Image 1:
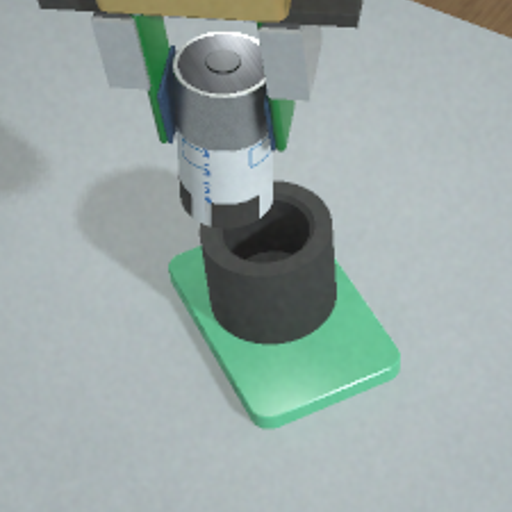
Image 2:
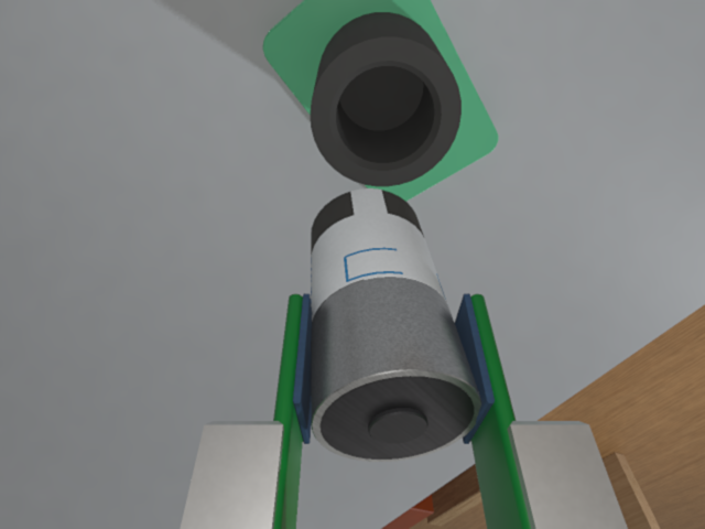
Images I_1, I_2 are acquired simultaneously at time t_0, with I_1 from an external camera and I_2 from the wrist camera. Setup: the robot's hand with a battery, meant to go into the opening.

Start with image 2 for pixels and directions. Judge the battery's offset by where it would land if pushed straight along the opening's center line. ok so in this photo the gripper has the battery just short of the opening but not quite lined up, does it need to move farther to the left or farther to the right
farther to the right

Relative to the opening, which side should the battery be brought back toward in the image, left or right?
Right

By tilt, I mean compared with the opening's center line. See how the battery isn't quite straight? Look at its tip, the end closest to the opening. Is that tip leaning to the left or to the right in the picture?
Left

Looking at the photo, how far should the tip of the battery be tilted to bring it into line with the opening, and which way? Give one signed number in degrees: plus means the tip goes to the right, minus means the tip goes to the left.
4.5°

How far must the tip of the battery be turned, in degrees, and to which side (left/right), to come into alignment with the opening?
4.5 degrees, right

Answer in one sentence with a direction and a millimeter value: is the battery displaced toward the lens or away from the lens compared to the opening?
It is displaced 20.1 mm away from the lens.
